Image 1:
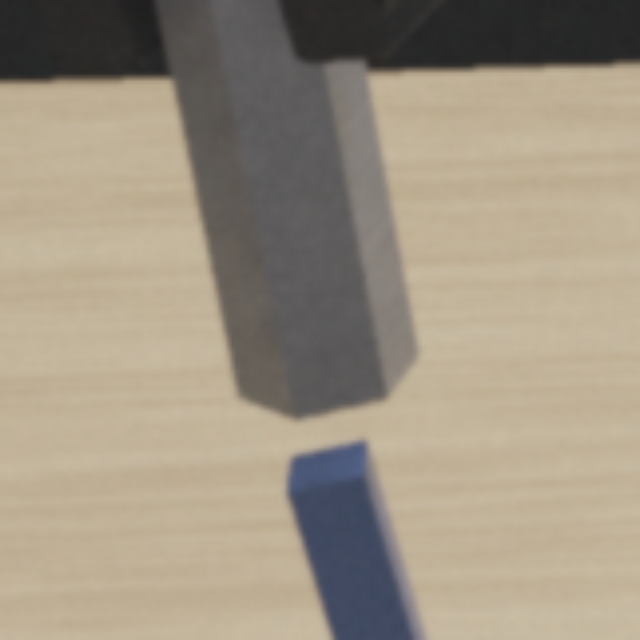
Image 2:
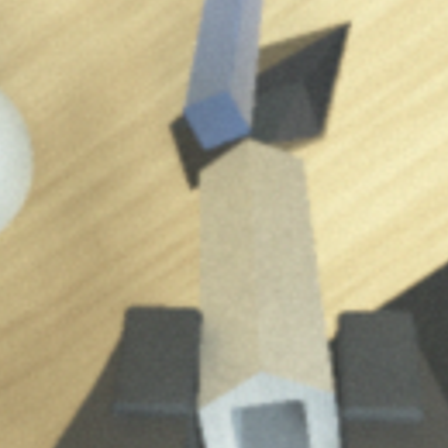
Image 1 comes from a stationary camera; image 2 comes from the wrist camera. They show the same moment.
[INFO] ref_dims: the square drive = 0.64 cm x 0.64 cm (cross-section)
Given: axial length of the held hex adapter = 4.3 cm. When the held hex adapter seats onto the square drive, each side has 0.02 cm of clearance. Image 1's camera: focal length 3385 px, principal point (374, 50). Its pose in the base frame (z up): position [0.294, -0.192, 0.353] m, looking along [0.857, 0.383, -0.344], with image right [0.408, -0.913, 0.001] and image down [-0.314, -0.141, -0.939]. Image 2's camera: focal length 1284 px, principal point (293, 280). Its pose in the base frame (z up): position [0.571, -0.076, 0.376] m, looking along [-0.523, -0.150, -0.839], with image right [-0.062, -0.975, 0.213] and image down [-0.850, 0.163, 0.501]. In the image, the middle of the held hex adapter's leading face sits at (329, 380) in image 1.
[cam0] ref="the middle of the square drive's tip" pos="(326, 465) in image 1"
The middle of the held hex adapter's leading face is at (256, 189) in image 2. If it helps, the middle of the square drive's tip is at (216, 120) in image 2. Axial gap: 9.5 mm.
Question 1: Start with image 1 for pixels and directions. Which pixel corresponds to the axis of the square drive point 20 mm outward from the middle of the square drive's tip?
(256, 234)

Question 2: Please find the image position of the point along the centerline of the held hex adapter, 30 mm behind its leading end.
(256, 5)

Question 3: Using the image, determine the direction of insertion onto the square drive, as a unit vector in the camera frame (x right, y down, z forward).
[0.26, 0.91, 0.32]

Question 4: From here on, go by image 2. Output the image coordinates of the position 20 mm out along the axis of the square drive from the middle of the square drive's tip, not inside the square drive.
(203, 212)

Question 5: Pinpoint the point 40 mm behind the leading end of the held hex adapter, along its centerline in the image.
(270, 411)

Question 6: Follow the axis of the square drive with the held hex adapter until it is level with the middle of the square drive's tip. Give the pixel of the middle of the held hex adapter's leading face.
(259, 147)

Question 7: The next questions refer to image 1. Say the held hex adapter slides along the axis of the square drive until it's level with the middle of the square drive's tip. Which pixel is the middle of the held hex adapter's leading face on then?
(363, 490)

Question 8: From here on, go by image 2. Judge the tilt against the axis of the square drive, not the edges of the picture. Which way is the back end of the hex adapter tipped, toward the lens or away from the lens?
Toward the lens

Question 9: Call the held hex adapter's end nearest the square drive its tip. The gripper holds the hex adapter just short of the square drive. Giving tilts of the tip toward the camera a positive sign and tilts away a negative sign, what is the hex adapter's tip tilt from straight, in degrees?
-3°

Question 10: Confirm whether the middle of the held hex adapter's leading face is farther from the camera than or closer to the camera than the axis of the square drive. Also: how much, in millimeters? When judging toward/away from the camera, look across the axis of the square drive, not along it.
Farther, 3 mm

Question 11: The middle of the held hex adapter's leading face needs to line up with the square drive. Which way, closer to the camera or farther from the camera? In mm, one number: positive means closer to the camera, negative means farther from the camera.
3

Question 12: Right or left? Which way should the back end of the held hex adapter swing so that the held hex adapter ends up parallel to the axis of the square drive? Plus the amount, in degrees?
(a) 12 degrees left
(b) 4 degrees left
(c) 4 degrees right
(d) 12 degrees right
b

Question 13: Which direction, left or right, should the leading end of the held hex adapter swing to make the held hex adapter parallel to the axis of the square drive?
Right

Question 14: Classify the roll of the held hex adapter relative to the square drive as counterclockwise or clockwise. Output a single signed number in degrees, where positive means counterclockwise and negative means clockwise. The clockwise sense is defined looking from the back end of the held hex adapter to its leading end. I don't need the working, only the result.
-18

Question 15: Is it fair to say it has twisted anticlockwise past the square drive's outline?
No

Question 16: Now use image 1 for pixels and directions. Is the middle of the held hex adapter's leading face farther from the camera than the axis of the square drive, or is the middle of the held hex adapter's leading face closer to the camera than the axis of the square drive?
Closer

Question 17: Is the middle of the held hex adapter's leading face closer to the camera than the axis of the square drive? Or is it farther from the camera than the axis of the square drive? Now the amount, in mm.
Closer, 6 mm
